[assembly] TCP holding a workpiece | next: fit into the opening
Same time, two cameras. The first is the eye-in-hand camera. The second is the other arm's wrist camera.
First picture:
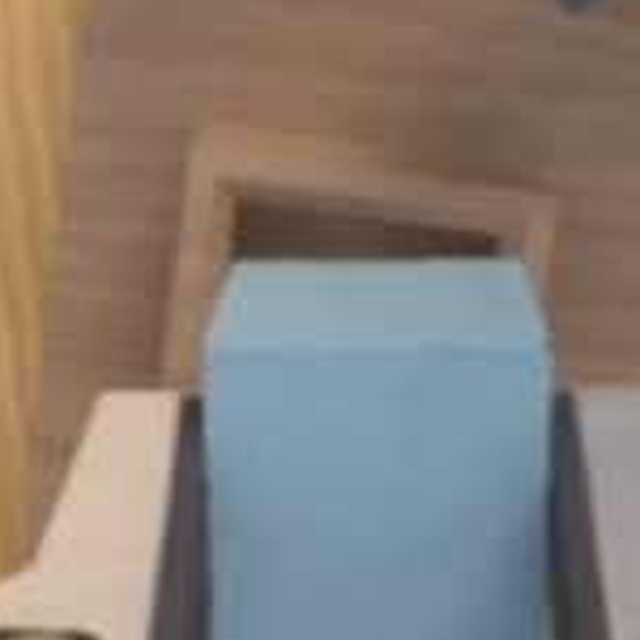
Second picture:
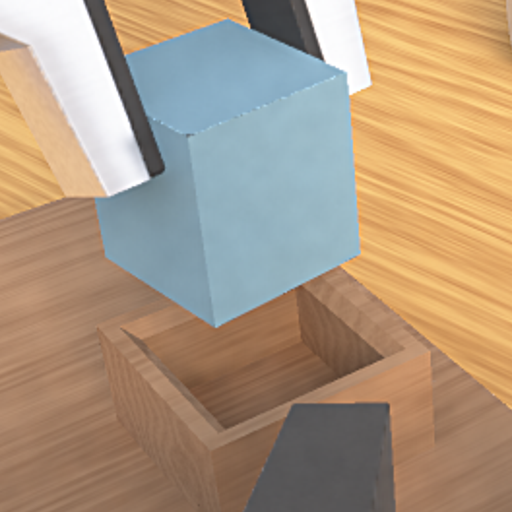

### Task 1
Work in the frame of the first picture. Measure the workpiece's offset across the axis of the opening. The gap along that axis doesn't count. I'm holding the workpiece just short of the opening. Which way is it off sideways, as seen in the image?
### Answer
Right.
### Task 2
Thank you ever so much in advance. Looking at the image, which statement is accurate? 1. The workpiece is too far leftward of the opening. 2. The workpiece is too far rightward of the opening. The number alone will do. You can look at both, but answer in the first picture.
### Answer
2
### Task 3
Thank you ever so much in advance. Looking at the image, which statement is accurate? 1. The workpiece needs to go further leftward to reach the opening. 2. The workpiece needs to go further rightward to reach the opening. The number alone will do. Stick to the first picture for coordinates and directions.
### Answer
1
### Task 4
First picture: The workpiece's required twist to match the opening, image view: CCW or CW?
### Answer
CW
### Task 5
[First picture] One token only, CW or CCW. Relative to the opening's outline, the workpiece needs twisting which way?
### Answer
CW
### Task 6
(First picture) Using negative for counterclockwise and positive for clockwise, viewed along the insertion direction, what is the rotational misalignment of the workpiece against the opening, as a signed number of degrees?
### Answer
-9°
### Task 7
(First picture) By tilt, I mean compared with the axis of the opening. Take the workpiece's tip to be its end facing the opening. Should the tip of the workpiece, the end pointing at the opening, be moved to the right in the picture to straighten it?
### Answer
No
